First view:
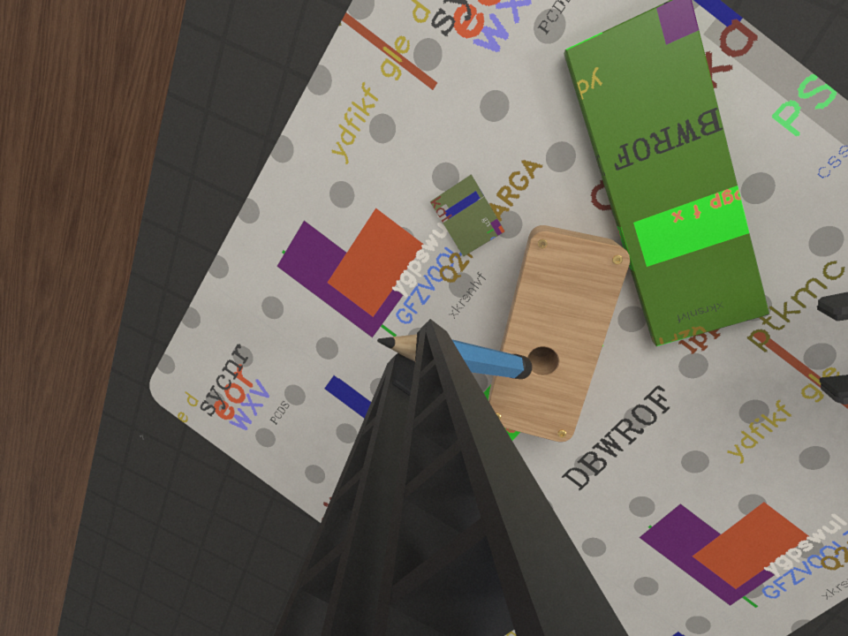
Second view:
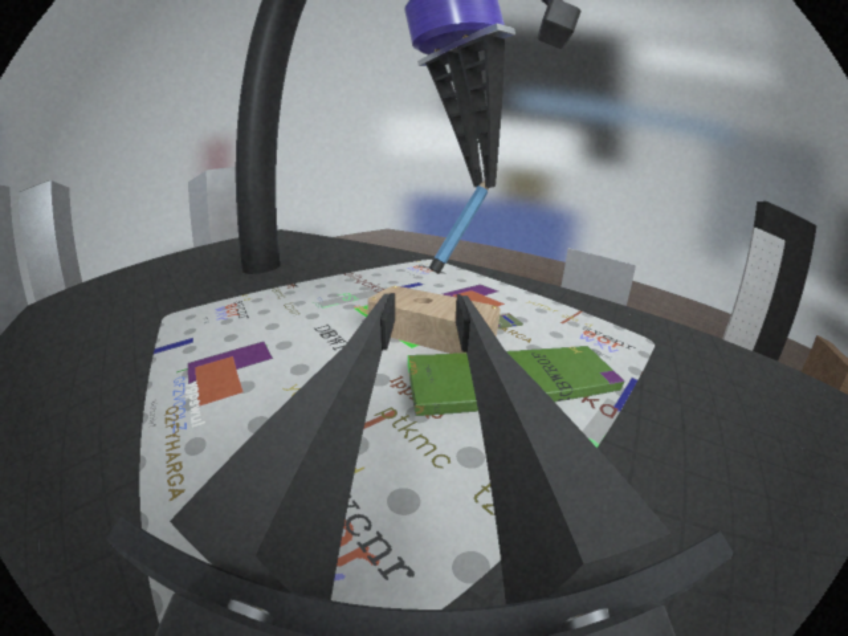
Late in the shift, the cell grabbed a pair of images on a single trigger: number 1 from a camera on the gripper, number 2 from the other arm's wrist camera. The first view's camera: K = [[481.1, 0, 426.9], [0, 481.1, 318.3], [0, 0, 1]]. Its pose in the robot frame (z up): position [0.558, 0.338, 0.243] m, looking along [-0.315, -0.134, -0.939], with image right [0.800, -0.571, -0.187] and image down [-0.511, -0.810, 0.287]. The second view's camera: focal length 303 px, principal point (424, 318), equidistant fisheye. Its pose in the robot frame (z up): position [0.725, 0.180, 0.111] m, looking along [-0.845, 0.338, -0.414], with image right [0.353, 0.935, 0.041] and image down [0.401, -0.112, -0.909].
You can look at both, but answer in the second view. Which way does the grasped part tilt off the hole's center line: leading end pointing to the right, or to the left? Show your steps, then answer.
Leading end at (433, 271)
50 mm back along its center line: (465, 218)
If it were straight, that would be at (436, 207)
The difference has a component of 30.4 px to the right
At about 1.3 px/mm, that's 30.4 / 1.3 = 23.4 mm
Its back end leans asin(23.4 / 50) = 28° that way, so its leading end points to the left
So: left

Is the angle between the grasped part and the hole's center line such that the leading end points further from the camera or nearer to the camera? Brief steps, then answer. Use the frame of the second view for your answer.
If it were straight, the grasped part would be seen about 74° from end-on
It's seen about 93° from end-on
Its back end leans 93 - 74 = 19° further from the camera, so its leading end points nearer to the camera
So: nearer

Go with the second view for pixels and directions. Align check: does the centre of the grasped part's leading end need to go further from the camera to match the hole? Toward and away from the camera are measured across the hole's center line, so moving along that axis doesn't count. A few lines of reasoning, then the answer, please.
The second view: leading end at (433, 271), hole at (423, 300)
The first view: leading end at (521, 367), hole at (542, 361)
Let g be the gap along the axis, d the offset away from the second view's camera, and s the offset to the right in the second view
s ≈ 7.0 mm
In the second view it looks 22.7 mm out along the axis: 0.93 g + 0.36 d - 0.01 s = 22.7
In the first view it looks -9.0 mm across the axis (right is positive): -1.0 d - 0.07 s = -9.0
Solving: g = 21.2 mm, d = 8.5 mm
So: no
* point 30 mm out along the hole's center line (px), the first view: (545, 388)
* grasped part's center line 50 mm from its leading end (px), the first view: (468, 357)
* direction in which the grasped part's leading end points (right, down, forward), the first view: [0.53, 0.15, 0.83]
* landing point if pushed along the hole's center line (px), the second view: (432, 296)
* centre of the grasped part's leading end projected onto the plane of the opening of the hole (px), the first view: (521, 350)

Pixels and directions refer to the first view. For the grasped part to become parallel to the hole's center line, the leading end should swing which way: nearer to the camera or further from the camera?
nearer

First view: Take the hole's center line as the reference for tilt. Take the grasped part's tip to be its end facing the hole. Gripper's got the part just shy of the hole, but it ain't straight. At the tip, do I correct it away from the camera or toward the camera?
Toward
